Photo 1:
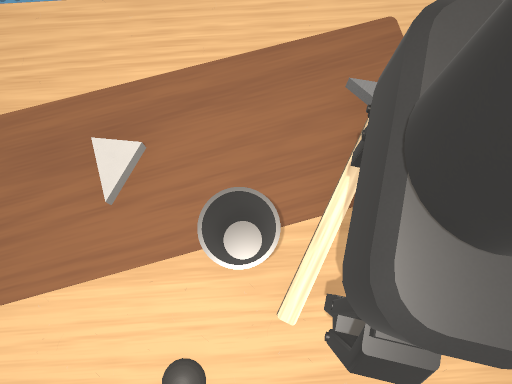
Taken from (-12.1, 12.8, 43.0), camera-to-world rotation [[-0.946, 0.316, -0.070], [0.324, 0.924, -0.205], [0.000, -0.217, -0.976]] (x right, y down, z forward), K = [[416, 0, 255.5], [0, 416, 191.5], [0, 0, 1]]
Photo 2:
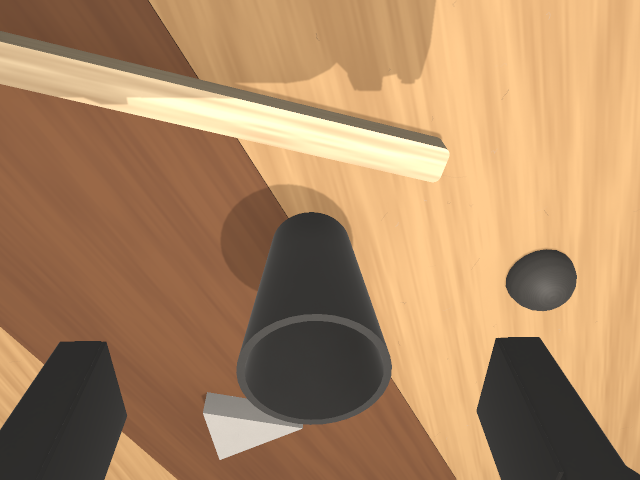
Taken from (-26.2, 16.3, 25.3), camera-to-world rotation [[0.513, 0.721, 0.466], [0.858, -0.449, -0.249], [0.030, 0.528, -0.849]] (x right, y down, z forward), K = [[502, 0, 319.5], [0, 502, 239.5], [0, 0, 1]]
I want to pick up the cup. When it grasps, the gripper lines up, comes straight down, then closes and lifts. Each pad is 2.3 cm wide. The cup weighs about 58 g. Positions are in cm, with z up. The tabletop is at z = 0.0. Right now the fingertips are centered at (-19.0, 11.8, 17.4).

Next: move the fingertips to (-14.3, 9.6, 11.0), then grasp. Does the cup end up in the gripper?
No
